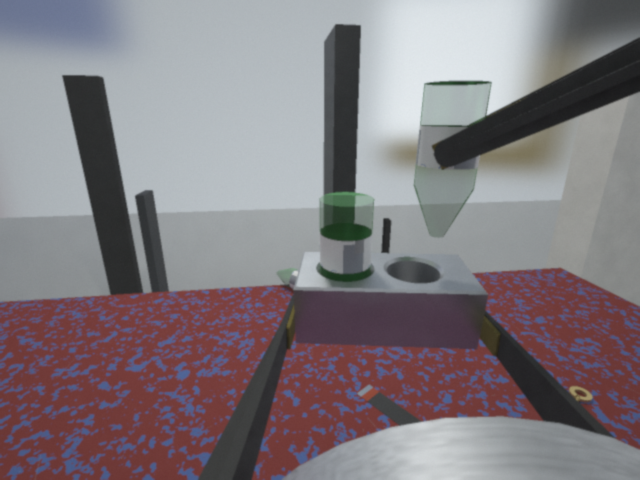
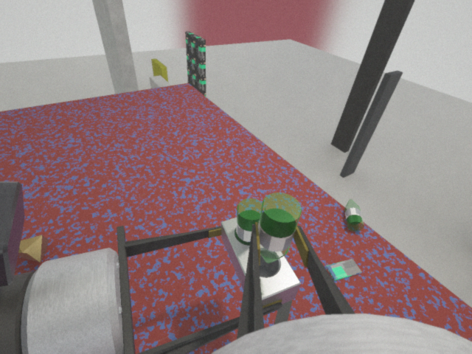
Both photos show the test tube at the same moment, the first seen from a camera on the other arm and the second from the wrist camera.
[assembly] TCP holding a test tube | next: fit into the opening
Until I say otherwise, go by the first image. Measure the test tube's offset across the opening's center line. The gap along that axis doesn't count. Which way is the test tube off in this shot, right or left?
It's off to the right.
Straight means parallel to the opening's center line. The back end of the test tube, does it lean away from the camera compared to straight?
Yes
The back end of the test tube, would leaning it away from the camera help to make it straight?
No
